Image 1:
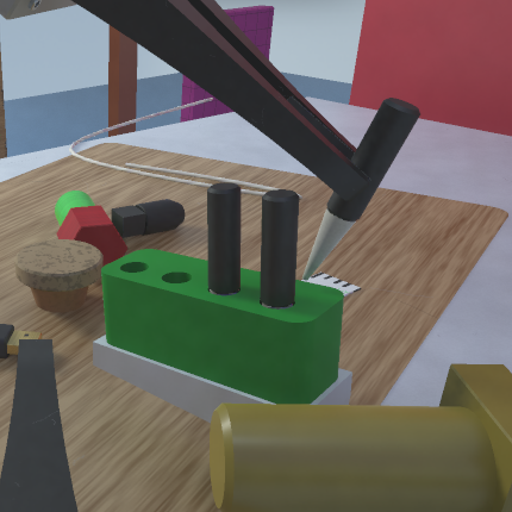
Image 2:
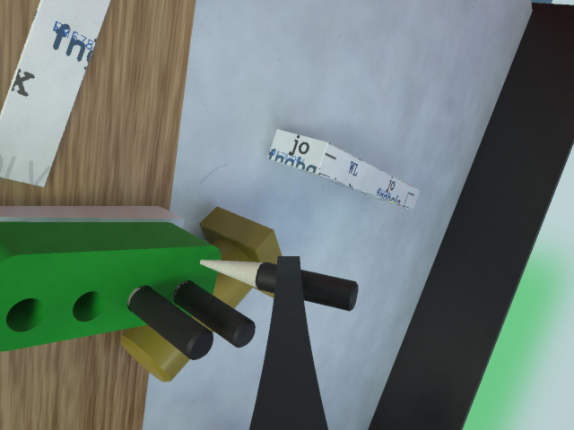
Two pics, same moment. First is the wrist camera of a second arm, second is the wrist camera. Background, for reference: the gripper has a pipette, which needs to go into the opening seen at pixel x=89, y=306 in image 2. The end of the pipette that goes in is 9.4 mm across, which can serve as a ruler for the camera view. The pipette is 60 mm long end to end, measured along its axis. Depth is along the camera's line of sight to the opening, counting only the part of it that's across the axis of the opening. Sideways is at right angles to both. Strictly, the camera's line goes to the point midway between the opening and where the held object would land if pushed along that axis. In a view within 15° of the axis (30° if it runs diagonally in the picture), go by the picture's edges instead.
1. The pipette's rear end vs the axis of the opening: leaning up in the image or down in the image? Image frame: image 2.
up
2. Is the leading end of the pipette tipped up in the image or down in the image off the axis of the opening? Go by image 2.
down
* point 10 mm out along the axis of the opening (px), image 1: (176, 251)
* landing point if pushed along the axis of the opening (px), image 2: (195, 258)
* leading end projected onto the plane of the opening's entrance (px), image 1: (304, 288)
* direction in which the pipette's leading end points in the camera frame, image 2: [-0.94, -0.17, 0.30]
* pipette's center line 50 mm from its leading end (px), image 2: (327, 290)
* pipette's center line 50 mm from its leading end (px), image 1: (385, 136)
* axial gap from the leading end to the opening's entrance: 3.3 mm
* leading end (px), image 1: (304, 278)
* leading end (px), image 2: (201, 261)
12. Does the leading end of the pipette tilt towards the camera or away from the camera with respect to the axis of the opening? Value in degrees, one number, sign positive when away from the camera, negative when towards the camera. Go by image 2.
-15.0
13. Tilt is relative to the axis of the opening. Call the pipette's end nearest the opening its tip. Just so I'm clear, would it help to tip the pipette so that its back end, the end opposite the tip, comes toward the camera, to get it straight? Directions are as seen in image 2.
Yes
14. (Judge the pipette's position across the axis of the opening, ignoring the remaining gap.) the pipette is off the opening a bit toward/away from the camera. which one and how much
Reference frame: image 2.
away, 25.5 mm
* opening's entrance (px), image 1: (176, 277)
